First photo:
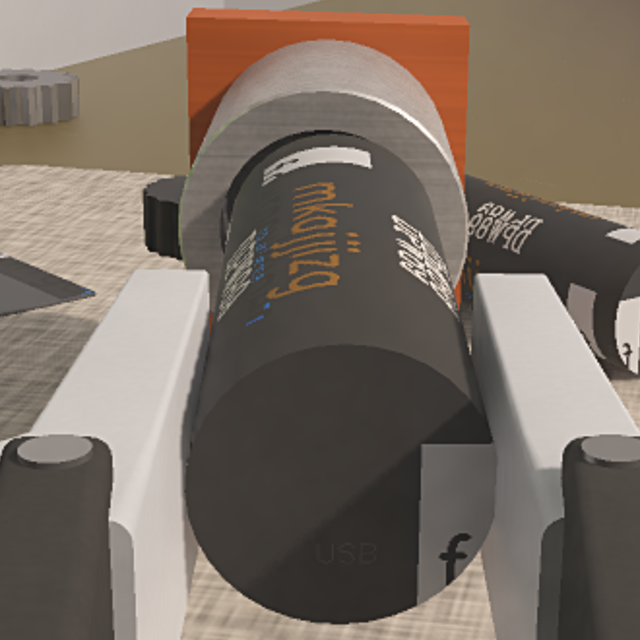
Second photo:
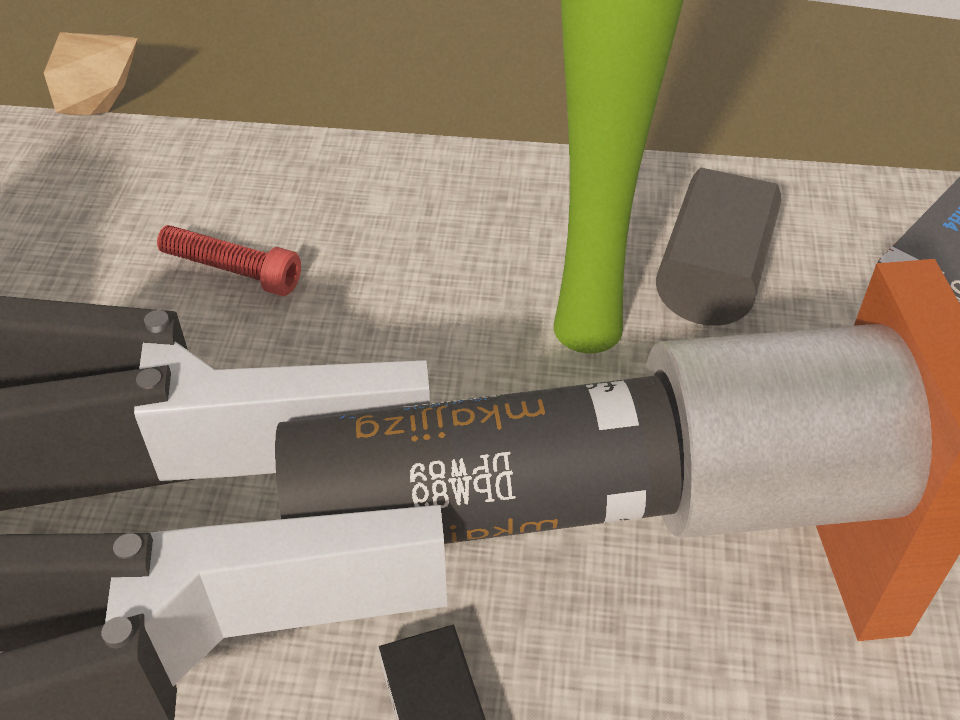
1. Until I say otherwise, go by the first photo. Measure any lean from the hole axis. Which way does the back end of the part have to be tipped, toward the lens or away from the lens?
Toward the lens
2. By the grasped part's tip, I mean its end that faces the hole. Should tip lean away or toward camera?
away
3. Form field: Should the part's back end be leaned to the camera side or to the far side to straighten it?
The back end should be leaned 2° to the camera side.
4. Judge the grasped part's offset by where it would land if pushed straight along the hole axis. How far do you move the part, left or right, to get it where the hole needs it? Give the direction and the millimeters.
1.1 mm left
